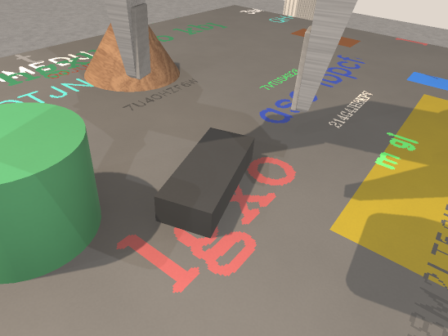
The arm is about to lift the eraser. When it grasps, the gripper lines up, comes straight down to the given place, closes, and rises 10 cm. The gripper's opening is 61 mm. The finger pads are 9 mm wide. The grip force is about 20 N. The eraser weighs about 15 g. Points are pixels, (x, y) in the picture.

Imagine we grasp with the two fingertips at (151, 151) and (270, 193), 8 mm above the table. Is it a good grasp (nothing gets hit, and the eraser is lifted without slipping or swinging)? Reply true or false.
true
